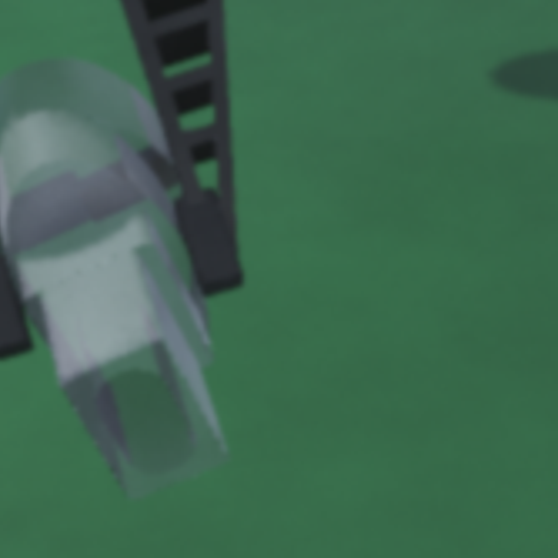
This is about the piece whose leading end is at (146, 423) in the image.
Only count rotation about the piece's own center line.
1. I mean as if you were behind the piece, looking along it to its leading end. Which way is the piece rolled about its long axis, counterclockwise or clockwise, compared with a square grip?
clockwise
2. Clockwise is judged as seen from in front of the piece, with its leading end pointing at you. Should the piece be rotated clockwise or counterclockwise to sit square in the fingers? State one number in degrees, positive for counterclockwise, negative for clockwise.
-8.6
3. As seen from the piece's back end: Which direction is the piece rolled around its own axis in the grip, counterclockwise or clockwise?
clockwise
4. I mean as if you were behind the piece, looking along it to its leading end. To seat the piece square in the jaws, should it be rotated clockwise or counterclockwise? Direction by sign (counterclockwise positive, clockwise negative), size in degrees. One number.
8.6
